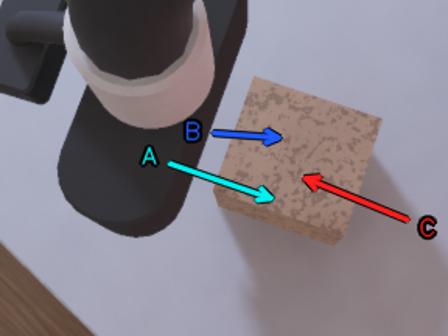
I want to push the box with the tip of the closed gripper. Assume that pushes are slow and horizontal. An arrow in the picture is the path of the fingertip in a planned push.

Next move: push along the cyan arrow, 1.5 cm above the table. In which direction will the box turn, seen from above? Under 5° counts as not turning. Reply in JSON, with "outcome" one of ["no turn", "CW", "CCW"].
{"outcome": "CCW"}
